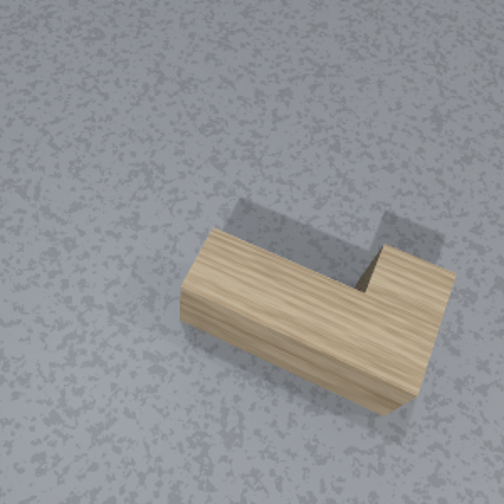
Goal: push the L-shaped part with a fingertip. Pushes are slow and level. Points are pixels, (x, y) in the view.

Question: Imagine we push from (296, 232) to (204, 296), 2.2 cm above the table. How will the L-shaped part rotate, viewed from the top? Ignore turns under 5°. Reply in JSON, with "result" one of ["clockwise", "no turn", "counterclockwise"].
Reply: {"result": "counterclockwise"}
